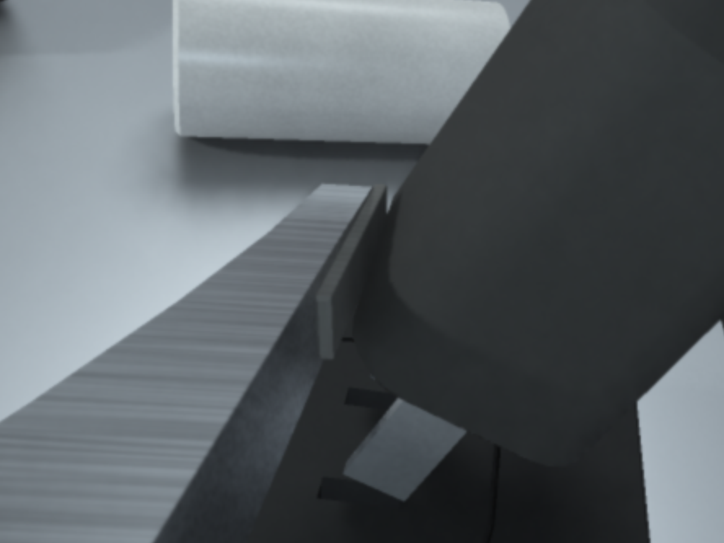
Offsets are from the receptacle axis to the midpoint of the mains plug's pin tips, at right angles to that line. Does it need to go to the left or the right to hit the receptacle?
left
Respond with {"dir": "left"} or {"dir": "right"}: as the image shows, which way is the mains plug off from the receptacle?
{"dir": "right"}
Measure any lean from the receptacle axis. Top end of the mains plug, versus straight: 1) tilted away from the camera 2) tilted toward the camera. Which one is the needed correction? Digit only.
1
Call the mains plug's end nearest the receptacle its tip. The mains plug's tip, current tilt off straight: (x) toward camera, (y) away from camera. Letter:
y
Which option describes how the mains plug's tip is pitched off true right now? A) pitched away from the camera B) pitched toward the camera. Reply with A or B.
A
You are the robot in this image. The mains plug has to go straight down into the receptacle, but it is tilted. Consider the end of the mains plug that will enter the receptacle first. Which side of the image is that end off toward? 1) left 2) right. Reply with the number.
1
